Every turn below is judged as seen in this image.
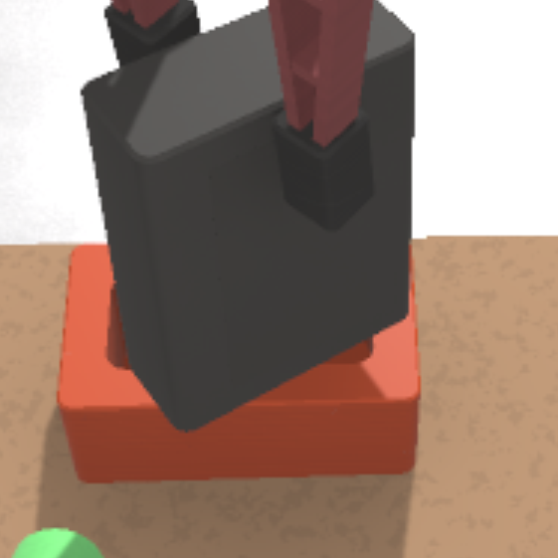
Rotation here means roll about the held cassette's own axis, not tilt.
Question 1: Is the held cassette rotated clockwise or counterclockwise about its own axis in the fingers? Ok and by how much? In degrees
clockwise, 15°
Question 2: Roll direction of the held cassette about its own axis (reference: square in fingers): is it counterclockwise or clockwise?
clockwise
